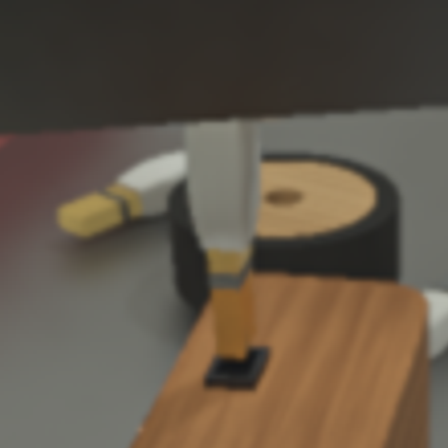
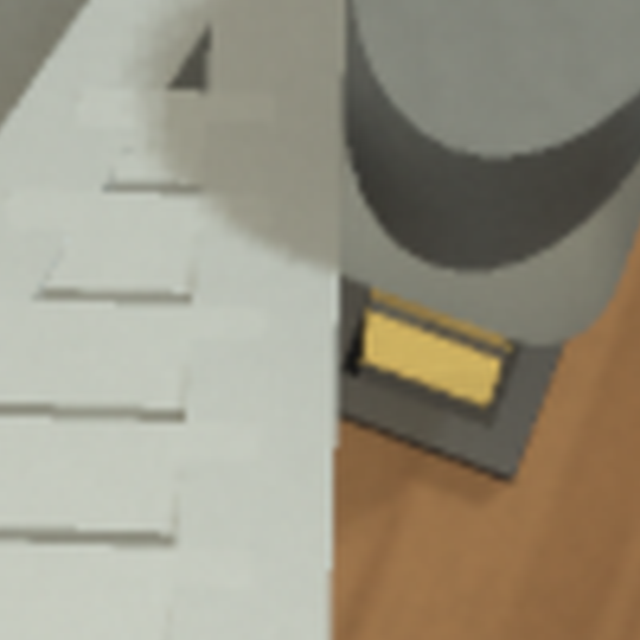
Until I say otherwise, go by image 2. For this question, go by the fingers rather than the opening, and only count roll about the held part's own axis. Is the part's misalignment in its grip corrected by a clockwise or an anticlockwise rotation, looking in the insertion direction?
Anticlockwise
